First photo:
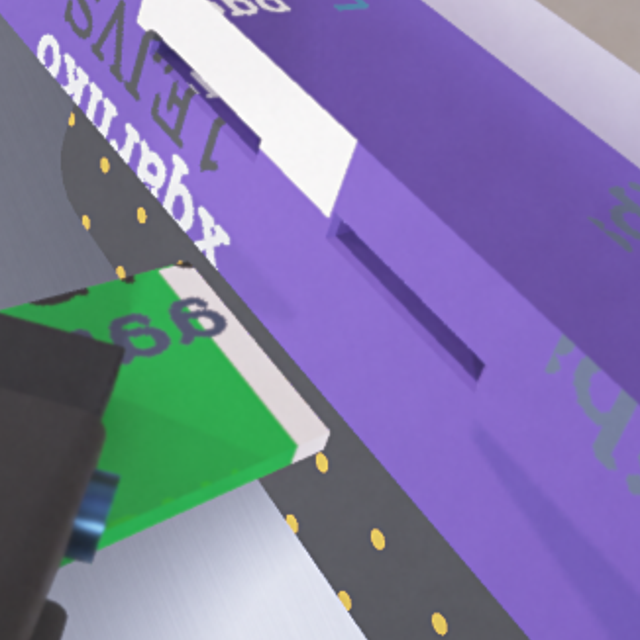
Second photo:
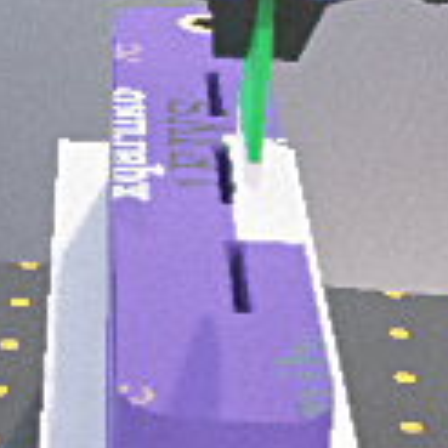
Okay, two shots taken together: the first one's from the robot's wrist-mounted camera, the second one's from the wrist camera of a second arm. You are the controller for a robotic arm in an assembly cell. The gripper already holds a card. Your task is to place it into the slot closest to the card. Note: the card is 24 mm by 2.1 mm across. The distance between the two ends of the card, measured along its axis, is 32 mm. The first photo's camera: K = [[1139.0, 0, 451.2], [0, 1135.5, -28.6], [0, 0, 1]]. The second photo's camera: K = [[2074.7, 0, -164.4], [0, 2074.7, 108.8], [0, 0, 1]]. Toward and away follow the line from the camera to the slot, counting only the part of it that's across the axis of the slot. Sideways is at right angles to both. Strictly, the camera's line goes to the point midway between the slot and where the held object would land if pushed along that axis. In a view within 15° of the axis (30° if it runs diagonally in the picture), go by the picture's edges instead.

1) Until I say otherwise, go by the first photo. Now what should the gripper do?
It's lined up and straight, so slide it straight in.
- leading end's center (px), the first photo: (252, 348)
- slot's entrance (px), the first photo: (401, 297)
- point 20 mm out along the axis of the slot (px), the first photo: (250, 350)
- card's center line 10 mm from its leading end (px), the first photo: (161, 380)
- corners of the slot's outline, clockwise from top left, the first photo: (336, 220), (480, 366), (472, 384), (330, 237)
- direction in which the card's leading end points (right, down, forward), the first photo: [0.68, -0.04, 0.73]
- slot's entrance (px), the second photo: (239, 275)
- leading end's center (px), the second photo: (247, 155)
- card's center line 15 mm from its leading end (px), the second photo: (254, 61)
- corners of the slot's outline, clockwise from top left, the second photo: (226, 242), (242, 242), (252, 311), (235, 310)
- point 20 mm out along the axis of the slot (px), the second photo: (247, 153)
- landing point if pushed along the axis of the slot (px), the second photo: (239, 275)
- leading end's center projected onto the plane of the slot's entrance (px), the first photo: (401, 297)
